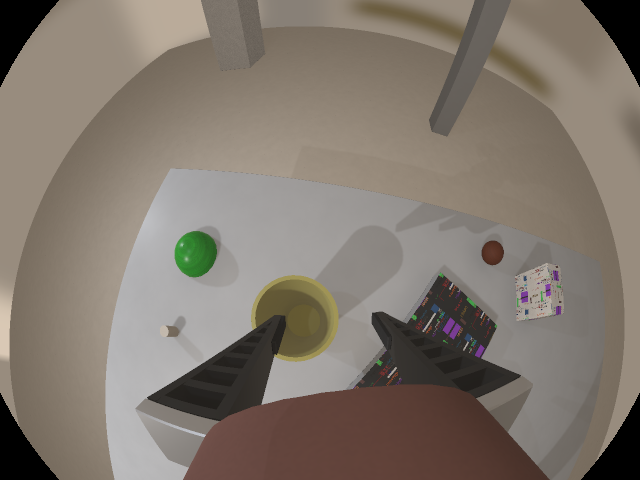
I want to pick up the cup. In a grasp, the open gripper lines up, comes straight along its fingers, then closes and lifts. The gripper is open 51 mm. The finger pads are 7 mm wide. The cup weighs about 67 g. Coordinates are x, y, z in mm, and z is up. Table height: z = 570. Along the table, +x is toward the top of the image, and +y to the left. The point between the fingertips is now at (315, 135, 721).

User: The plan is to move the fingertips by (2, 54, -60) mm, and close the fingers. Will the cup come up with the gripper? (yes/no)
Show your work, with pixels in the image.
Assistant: Open fingertips: (237, 316) and (293, 318)
Their height above the table: 92 mm
Way in: clear.
The fingers overlap it by 24 mm from their tips.
Width at the pads: 5 mm
Once gripped, the pads press on it head-on.
Weight: about 67 g
Center of mass: (300, 319)
The pads can hold that.
Answer: yes

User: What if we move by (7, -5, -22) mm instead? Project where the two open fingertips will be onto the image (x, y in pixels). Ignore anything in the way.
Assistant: (297, 311) and (370, 309)

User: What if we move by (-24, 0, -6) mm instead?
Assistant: (286, 358) and (369, 355)

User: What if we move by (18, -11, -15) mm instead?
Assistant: (306, 295) and (381, 291)

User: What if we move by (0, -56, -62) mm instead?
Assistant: (361, 321) and (414, 316)
